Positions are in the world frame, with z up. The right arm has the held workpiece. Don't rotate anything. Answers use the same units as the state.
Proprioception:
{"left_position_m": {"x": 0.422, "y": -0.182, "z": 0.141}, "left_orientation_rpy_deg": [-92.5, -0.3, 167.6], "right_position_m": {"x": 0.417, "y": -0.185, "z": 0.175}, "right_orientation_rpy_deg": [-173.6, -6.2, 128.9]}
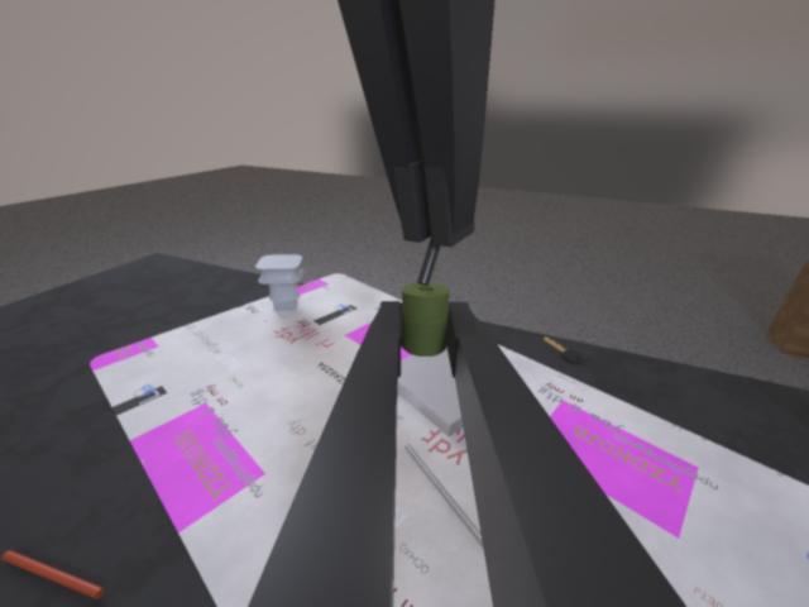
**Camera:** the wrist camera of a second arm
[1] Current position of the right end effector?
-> {"x": 0.417, "y": -0.185, "z": 0.175}
